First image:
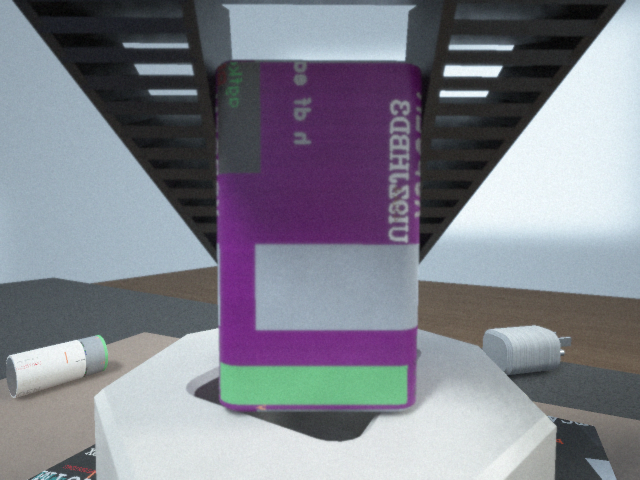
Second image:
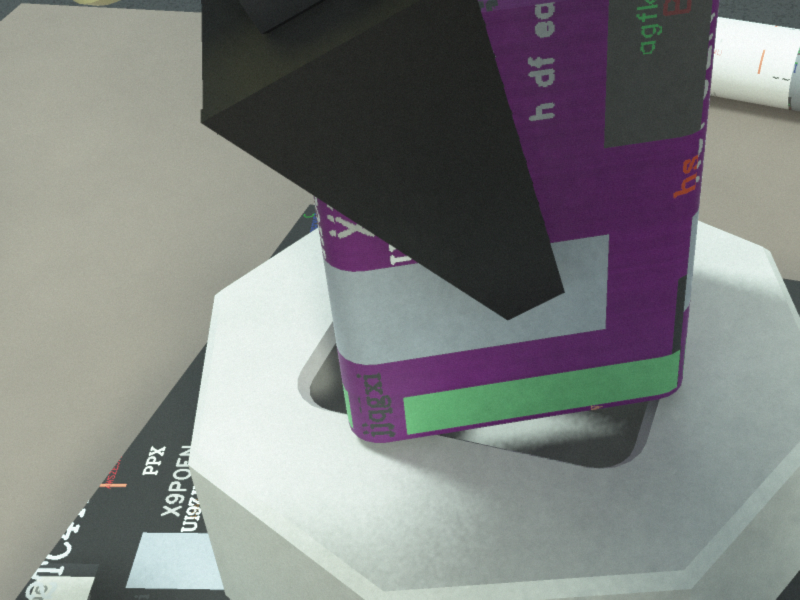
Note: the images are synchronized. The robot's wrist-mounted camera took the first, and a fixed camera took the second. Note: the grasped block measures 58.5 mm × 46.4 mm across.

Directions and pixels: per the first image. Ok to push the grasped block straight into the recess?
Not yet. Twist the grasped block 29 degrees clockwise, as seen from its upper end. Then guide it straight in.
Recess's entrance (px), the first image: [317, 365]
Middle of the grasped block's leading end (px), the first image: [317, 361]
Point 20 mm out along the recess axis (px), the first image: [317, 300]
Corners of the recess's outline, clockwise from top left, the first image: [183, 387], [302, 328], [419, 348], [348, 442]
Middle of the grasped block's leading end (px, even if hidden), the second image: [496, 336]
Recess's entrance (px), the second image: [495, 341]
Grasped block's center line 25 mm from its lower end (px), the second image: [491, 227]
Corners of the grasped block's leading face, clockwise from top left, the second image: [333, 286], [612, 244], [684, 395], [358, 447]
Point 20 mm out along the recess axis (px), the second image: [491, 255]
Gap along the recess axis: 0.001 m
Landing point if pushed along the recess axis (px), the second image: [496, 341]
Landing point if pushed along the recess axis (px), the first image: [317, 364]
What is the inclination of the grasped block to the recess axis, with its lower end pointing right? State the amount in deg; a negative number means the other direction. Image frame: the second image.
0
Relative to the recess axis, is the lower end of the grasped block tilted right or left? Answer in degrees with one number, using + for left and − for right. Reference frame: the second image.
0
